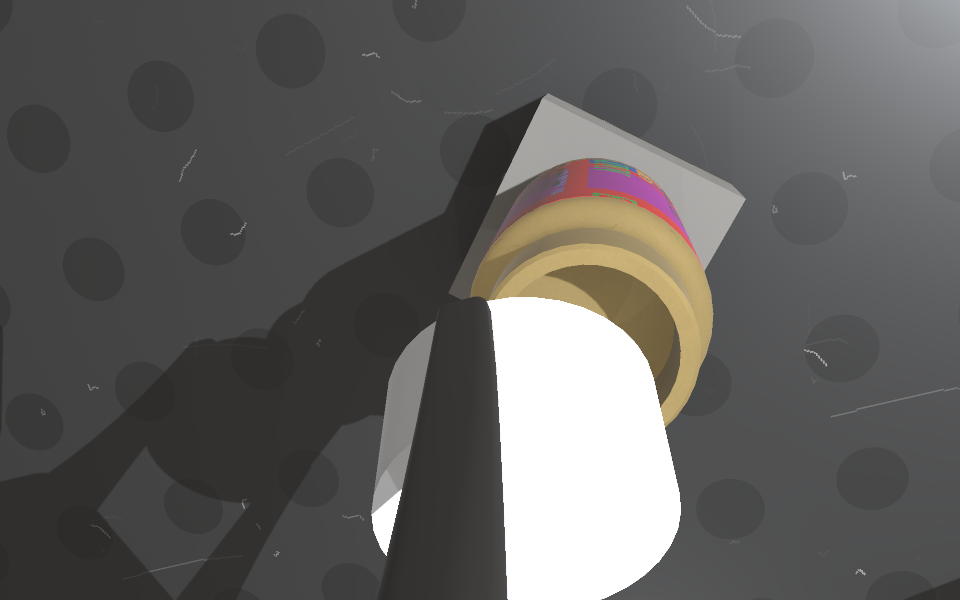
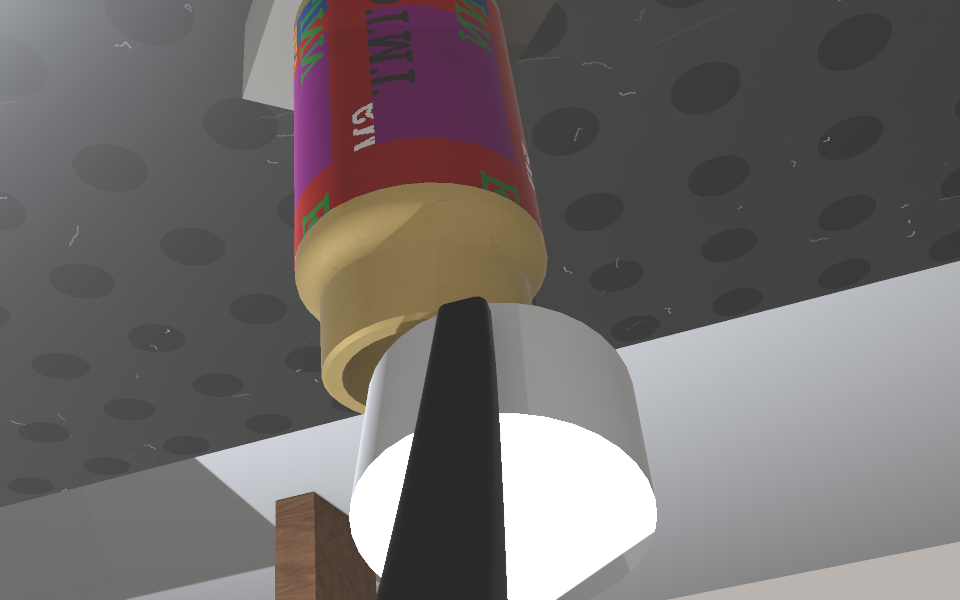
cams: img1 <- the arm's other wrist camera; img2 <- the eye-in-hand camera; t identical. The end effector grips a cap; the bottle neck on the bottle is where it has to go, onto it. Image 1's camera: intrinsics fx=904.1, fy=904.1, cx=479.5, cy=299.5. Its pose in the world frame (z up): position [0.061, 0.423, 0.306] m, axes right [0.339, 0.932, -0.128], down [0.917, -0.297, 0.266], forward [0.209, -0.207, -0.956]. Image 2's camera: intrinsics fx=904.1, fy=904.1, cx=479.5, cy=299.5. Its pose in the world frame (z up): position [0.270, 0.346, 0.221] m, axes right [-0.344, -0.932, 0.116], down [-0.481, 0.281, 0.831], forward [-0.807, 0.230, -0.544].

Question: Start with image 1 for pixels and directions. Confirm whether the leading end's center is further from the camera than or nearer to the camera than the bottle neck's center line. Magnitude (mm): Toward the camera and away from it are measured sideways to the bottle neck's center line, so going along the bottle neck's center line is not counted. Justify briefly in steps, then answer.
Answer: Image 1: leading end at (520,404), bottle neck at (587,354)
Image 2: leading end at (500,408), bottle neck at (433,374)
Let g be the gap along the axis, d the offset away from image 1's camera, and s the offset to the right in image 1
s ≈ -11.5 mm
In image 1 it looks 10.2 mm out along the axis: 0.32 g + 0.94 d + 0.09 s = 10.2
In image 2 it looks 7.9 mm out along the axis: 0.88 g - 0.48 d - 0.05 s = 7.9
Solving: g = 12.5 mm, d = 7.7 mm
Final answer: Further, 7.7 mm
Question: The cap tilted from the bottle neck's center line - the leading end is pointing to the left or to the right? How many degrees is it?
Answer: Left, 9°
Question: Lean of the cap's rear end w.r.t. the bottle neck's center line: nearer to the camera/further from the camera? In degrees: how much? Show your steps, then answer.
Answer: Leading end at (520,404)
20 mm back along its center line: (523,483)
If it were straight, that would be at (510,448)
The difference has a component of 35.8 px further from the camera
At about 5.3 px/mm, that's 35.8 / 5.3 = 6.8 mm
Its rear end leans asin(6.8 / 20) = 20° that way, so its leading end points nearer to the camera
Final answer: Further, 20°
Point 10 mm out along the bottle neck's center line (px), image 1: (586,371)
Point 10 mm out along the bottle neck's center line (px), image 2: (437,418)
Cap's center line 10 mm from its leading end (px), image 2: (501,446)
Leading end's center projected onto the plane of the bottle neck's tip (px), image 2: (492,352)
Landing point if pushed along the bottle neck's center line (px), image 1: (525,381)
